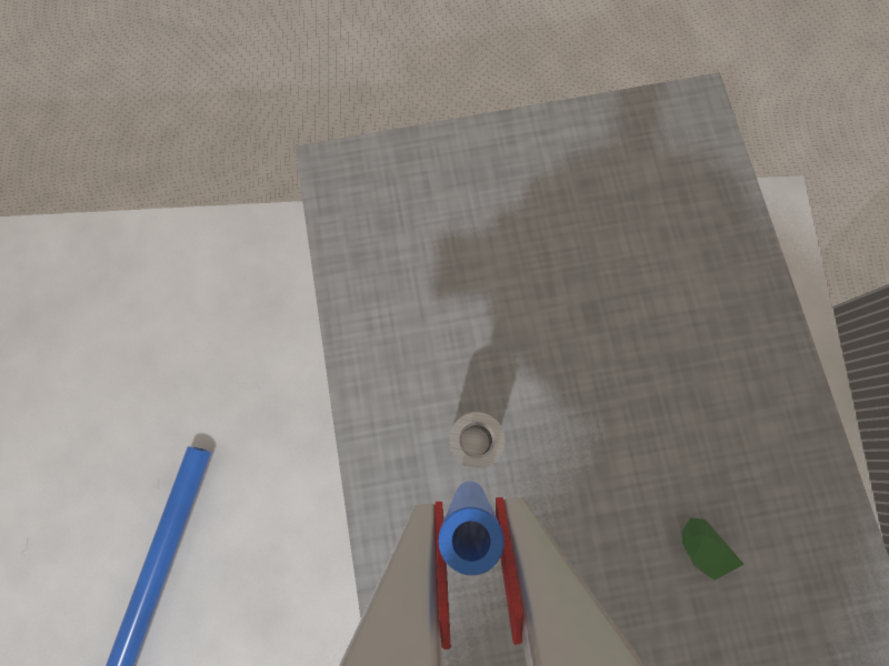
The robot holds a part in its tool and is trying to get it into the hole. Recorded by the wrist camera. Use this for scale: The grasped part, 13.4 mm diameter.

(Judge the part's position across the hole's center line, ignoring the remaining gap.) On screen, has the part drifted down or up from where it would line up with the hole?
Down
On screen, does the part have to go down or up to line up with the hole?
Up
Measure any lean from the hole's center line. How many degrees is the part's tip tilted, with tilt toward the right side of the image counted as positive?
2°
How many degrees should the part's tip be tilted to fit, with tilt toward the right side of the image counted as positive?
-2°
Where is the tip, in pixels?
[470, 496]
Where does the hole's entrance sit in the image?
[477, 440]
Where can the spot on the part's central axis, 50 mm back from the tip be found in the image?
[470, 505]
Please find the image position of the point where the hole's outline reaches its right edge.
[492, 440]
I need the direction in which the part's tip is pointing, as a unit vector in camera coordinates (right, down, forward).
[0.06, 0.22, 0.97]
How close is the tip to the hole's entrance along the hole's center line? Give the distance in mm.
Hard to tell when looking along the axis: probably 0 to 6 mm. A side view would help.
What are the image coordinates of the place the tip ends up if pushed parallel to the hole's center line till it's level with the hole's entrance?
[469, 496]
